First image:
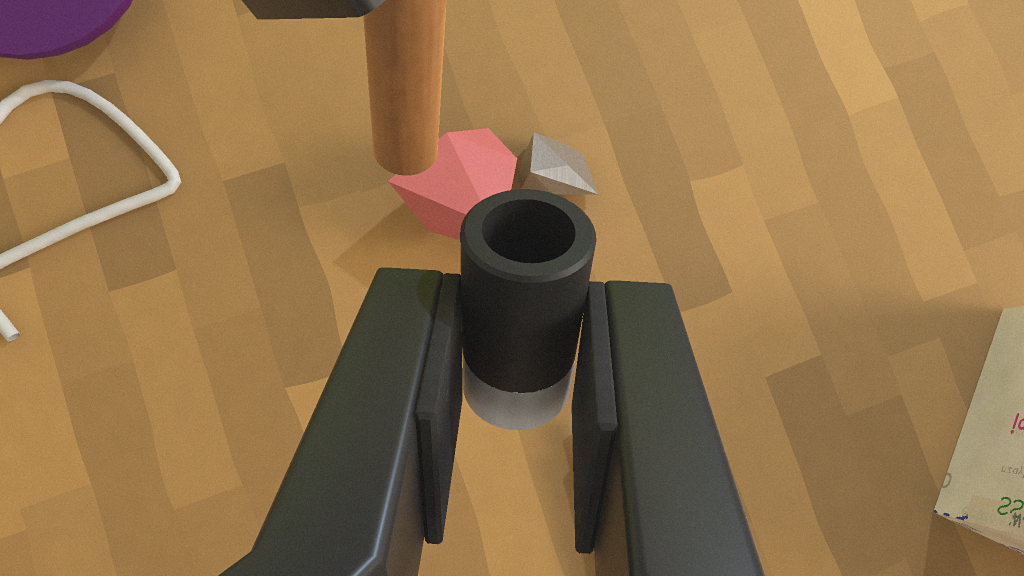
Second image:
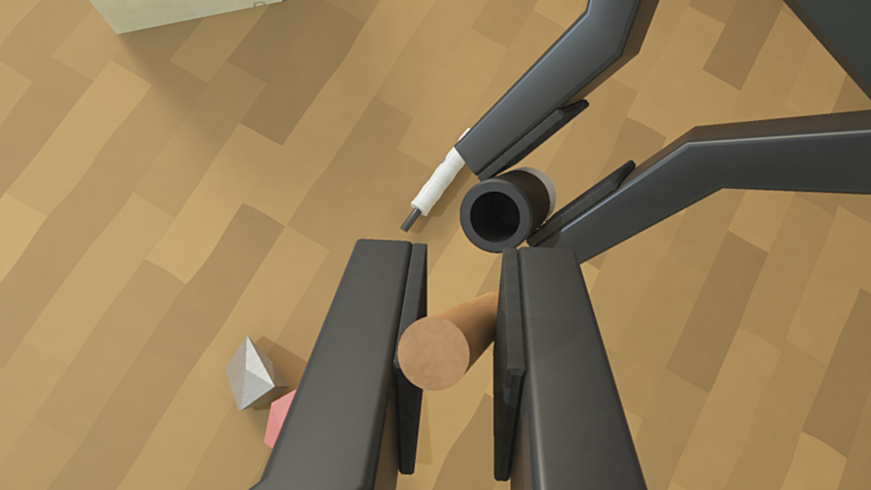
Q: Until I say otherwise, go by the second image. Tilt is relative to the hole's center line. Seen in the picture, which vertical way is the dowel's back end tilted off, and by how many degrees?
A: Up, 14°

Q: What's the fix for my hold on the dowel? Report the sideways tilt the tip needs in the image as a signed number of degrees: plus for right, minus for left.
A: 8°

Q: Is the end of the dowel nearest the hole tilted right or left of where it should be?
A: left

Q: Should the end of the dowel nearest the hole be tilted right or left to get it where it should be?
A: right

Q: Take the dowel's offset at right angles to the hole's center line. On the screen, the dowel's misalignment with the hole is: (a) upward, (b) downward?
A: (b) downward

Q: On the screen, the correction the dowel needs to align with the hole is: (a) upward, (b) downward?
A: (a) upward

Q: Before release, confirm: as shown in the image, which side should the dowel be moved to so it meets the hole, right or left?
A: Left

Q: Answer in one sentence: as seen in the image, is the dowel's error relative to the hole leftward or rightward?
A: Its error is rightward.

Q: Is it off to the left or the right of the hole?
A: right
